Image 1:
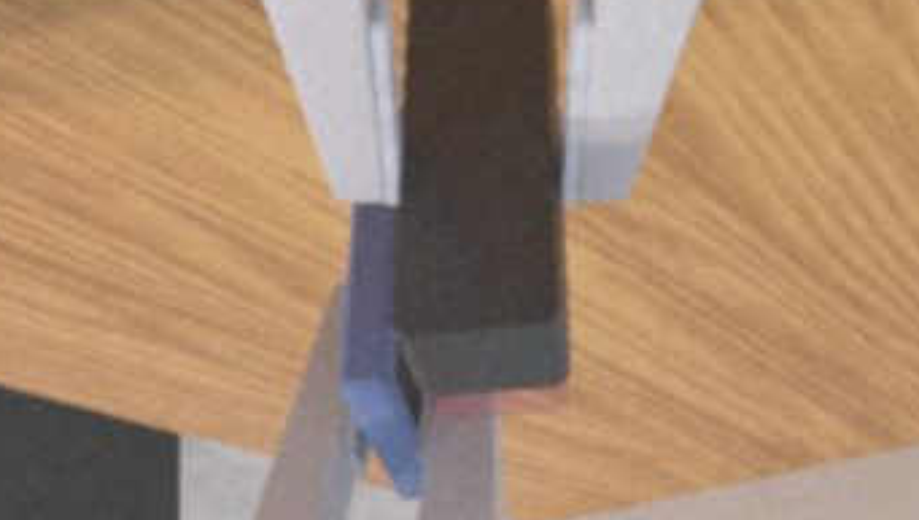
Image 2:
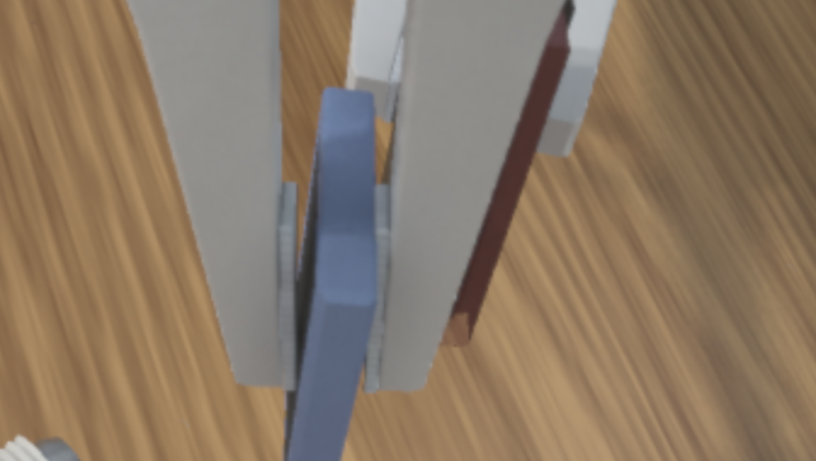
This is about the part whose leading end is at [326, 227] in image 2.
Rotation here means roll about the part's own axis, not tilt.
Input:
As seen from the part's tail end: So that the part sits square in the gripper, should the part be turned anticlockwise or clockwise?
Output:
Anticlockwise
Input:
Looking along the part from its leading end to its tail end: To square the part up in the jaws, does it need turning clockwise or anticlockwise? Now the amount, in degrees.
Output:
Clockwise, 6°
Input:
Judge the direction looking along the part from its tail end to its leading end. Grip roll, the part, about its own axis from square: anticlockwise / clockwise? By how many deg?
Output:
Clockwise, 6°
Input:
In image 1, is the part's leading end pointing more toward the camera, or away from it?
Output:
Toward
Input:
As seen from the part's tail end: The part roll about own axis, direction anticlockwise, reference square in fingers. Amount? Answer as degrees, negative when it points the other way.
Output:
-6
